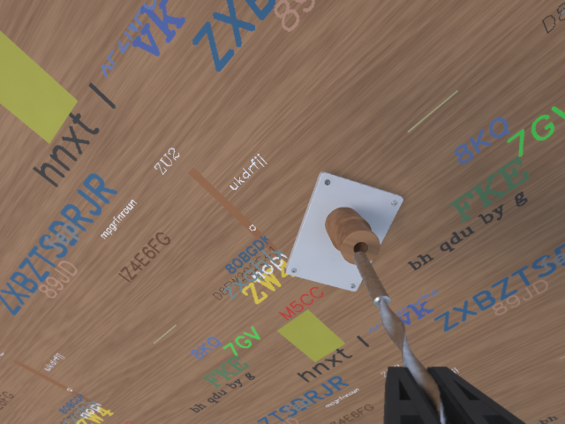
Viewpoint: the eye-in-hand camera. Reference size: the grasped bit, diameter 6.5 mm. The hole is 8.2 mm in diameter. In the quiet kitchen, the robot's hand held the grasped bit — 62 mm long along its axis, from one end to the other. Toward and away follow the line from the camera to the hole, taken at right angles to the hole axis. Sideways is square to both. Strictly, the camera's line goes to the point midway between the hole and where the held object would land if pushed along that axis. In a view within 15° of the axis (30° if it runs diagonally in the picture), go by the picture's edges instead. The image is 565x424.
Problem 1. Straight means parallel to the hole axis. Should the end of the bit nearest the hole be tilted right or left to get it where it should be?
left
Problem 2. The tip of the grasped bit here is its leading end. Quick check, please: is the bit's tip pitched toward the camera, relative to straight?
Yes
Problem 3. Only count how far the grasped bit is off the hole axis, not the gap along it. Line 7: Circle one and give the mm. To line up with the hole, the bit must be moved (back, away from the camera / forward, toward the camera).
Back, away from the camera, 4 mm
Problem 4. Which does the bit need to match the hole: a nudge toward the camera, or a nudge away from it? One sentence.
It needs a nudge away from the camera.
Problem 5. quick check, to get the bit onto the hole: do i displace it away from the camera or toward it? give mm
away from the camera, 4 mm
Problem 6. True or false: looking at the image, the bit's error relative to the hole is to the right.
False
